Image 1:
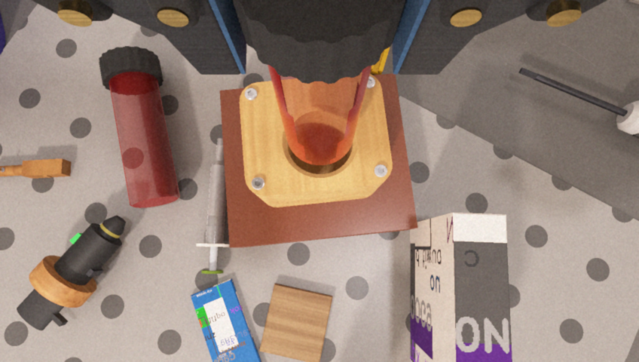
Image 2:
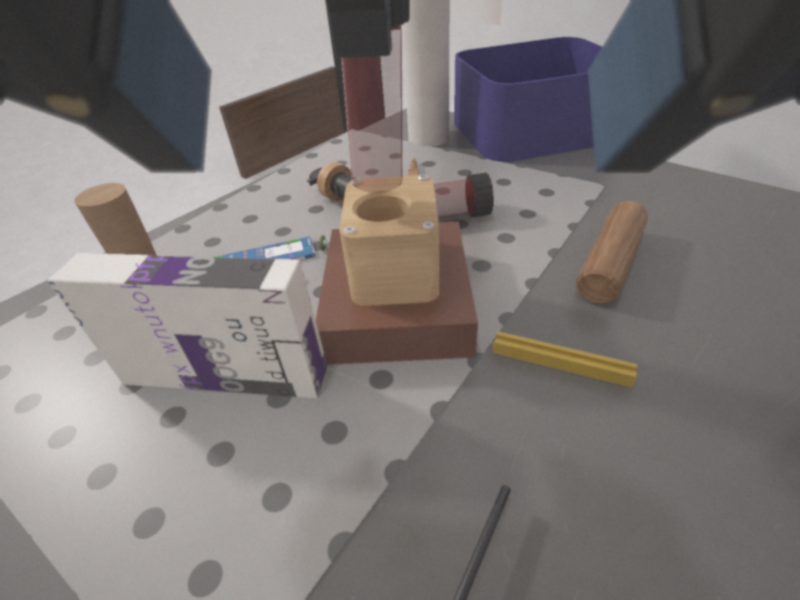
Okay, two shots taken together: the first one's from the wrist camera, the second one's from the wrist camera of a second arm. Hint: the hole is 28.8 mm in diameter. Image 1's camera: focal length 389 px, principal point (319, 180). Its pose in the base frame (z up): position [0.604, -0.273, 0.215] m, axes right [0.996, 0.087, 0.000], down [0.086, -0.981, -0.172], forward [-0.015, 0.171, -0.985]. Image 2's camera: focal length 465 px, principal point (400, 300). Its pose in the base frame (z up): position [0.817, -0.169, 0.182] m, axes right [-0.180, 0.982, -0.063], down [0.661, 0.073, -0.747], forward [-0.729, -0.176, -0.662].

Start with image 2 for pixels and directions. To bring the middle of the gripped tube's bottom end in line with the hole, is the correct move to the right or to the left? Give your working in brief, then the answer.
Tip at (377, 181), hole at (382, 205)
Gap along the axis ≈ 14.3 mm
Pushed straight in, it lands at (379, 205)
Its miss has a component of 2.0 px to the left
Scale that way ≈ 1.83 px/mm
Offset = 2.0 / 1.83 = 1.1 mm
Final answer: right
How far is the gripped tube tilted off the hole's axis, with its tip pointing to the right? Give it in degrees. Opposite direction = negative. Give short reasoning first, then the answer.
Tip at (377, 181)
50 mm back along its center line: (373, 80)
If it were straight, that would be at (367, 81)
The difference has a component of 5.9 px to the right
At about 2.2 px/mm, that's 5.9 / 2.2 = 2.7 mm
Its back end leans asin(2.7 / 50) = 3° that way, so its tip points to the left
Final answer: -3
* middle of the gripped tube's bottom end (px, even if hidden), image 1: (320, 133)
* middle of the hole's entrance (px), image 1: (320, 140)
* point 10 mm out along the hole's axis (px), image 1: (320, 133)
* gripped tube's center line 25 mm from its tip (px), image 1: (320, 107)
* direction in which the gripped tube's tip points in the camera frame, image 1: [0.00, 0.22, 0.97]
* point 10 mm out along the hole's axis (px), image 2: (380, 189)
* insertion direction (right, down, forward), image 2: [0.06, 0.75, 0.66]
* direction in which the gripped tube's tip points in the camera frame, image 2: [0.01, 0.75, 0.66]
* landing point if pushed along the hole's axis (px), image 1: (320, 143)
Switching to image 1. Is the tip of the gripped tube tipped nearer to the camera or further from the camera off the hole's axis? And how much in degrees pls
nearer, 3 deg
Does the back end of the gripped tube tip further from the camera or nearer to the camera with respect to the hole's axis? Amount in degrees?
further, 3 deg
